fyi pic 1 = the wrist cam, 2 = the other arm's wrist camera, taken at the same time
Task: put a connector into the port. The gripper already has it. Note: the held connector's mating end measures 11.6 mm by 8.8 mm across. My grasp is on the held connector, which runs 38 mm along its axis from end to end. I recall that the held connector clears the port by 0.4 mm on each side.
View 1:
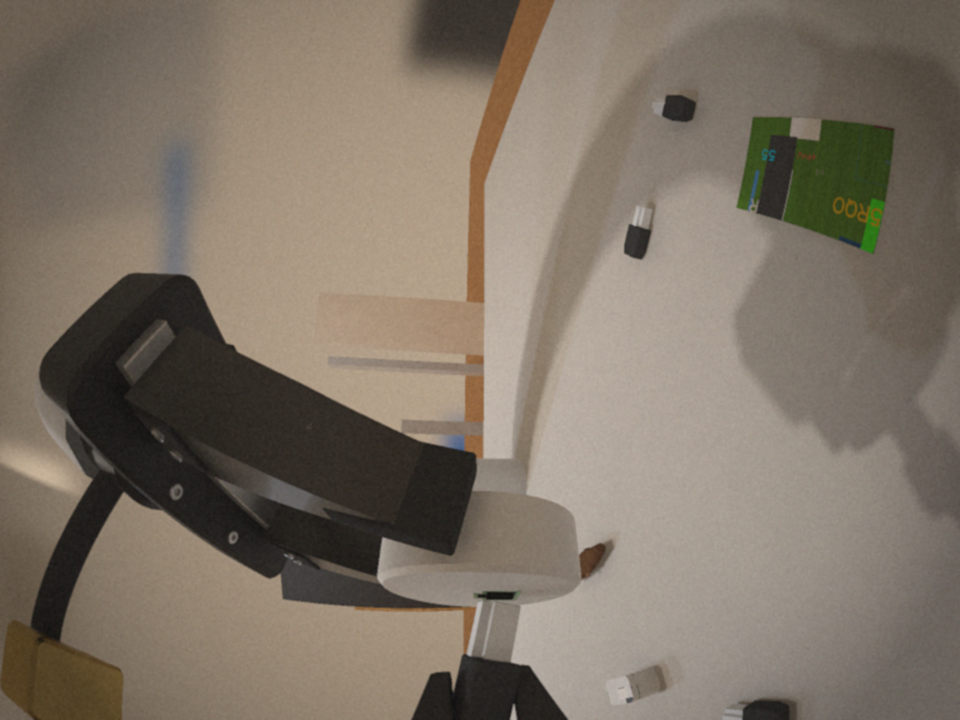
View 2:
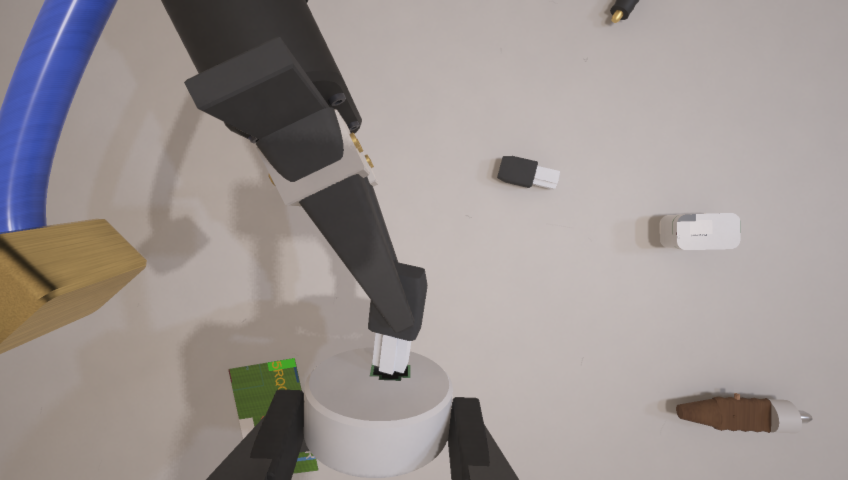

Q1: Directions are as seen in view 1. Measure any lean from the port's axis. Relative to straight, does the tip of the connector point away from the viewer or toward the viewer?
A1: toward
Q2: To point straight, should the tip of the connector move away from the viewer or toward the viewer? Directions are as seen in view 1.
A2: away
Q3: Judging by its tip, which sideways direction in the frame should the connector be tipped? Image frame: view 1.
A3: Left
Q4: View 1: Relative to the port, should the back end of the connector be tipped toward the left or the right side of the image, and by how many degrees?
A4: Toward the right side, 10.3 degrees
